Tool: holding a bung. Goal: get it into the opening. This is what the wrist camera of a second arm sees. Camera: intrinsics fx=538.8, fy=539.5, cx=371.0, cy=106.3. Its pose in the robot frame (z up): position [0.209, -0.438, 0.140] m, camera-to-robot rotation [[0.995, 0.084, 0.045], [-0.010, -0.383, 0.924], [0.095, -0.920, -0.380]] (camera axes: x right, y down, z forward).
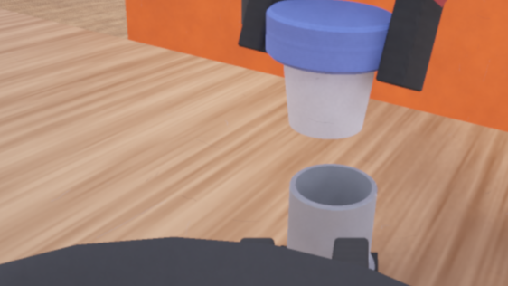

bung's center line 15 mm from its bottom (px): (329, 68)
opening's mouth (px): (333, 184)
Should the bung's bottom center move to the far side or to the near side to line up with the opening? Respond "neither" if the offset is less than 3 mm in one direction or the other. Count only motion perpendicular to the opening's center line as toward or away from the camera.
far side
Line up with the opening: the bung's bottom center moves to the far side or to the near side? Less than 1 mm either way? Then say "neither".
far side
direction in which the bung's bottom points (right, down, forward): [-0.09, 0.92, 0.37]
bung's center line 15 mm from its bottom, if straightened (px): (329, 69)
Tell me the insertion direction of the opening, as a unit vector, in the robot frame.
[0.00, 0.00, -1.00]
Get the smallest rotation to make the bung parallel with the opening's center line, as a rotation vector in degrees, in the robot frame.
[0, 0, 0]
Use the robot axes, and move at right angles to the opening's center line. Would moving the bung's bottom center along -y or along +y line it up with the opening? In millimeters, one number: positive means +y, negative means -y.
13.8
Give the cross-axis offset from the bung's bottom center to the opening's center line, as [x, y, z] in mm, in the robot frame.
[3.1, 13.8, 0.0]
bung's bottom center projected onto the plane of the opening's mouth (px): (320, 208)
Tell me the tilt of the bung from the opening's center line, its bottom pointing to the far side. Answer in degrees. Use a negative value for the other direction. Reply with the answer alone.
0
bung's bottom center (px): (326, 123)
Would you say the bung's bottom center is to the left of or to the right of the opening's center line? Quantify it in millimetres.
left, 3.5 mm
